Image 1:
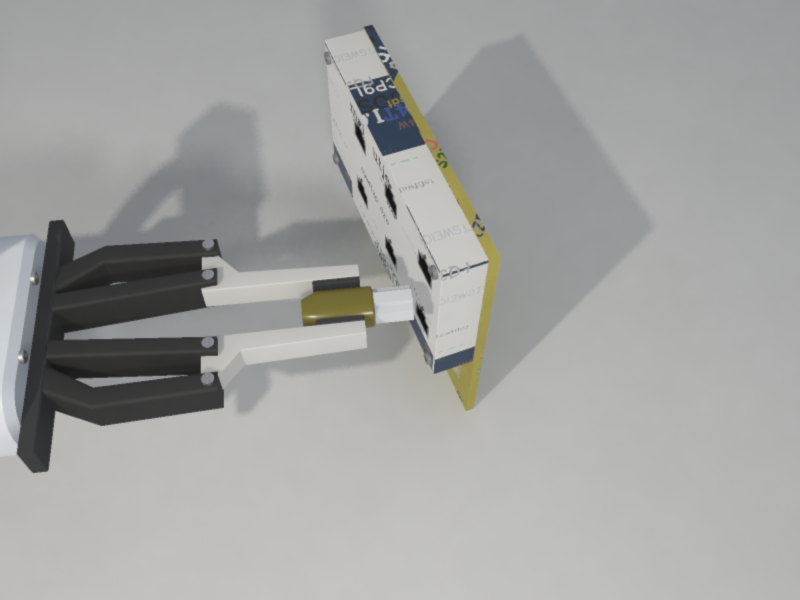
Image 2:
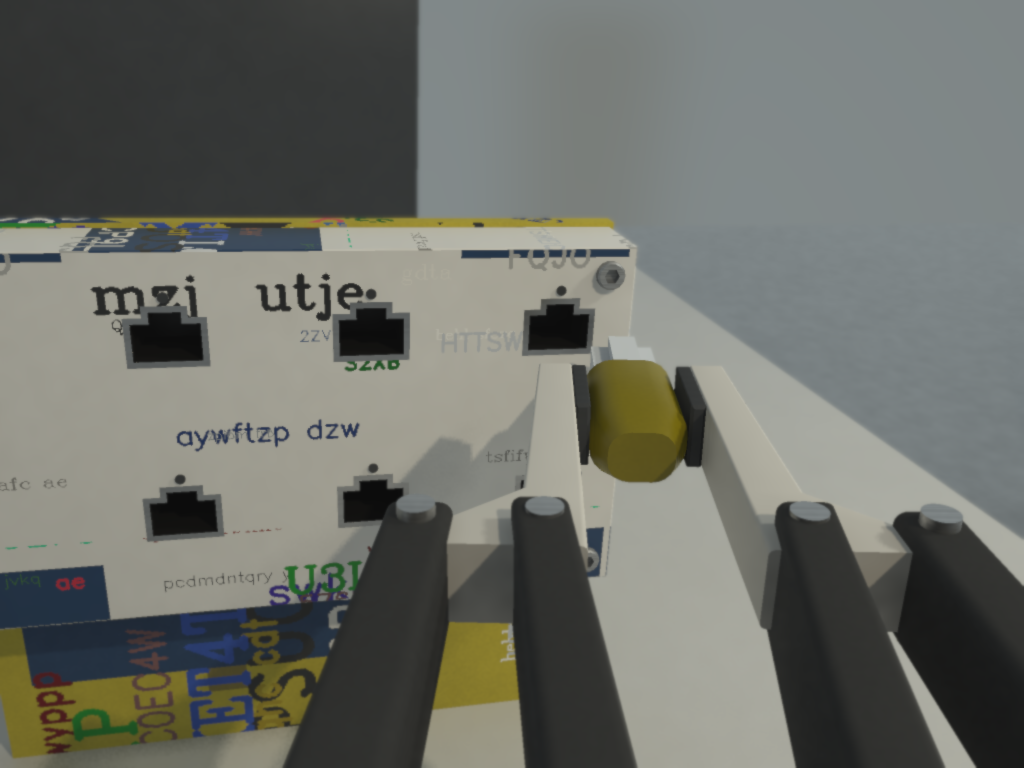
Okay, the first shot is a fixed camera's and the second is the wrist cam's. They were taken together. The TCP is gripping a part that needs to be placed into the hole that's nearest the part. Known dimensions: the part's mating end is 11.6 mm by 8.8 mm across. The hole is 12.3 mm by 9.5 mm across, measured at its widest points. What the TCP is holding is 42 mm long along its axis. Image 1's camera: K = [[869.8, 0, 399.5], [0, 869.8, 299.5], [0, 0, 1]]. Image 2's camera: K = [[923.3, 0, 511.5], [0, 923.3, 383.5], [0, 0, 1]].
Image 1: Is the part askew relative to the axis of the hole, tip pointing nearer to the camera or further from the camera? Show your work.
If it were straight, the part would be seen about 78° from end-on
It's seen about 85° from end-on
Its tail end leans 85 - 78 = 7° further from the camera, so its tip points nearer to the camera
=> Nearer
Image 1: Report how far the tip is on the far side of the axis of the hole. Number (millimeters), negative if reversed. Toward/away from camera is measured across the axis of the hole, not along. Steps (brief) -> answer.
Image 1: tip at [412, 302], hole at [424, 269]
Image 2: tip at [619, 362], hole at [558, 332]
Let g be the gap along the axis, d the offset away from image 1's camera, and s the offset downward in image 1
s ≈ 10.5 mm
In image 1 it looks 8.4 mm out along the axis: 0.97 g + 0.24 d = 8.4
In image 2 it looks 5.5 mm across the axis (right is positive): -0.95 d + 0.31 s = 5.5
Solving: g = 9.2 mm, d = -2.4 mm
=> -2.4
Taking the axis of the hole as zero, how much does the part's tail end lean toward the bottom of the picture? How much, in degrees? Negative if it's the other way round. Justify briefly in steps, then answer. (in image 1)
Tip at [412, 302]
30 mm back along its center line: [334, 310]
If it were straight, that would be at [338, 326]
The difference has a component of 16.3 px toward the top of the picture
At about 2.64 px/mm, that's 16.3 / 2.64 = 6.2 mm
Its tail end leans asin(6.2 / 30) = 12° that way, so its tip points toward the bottom of the picture
=> -12
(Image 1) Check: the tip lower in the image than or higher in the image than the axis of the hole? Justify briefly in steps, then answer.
Tip at [412, 302], hole at [424, 269]
Gap along the axis ≈ 9.2 mm
Pushed straight in, it lands at [434, 295]
Its miss has a component of 27.1 px toward the bottom of the picture
Scale that way ≈ 2.58 px/mm
Offset = 27.1 / 2.58 = 10.5 mm
=> Lower
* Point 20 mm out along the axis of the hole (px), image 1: [376, 285]
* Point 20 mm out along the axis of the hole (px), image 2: [587, 367]
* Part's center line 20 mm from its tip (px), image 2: [628, 402]
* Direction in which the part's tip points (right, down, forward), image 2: [0.03, -0.37, 0.93]
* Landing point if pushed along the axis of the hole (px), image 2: [605, 346]
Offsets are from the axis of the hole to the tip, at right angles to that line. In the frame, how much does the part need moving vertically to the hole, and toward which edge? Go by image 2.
3.9 mm, toward the top edge
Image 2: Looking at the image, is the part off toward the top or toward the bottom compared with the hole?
It's off toward the bottom of the image.
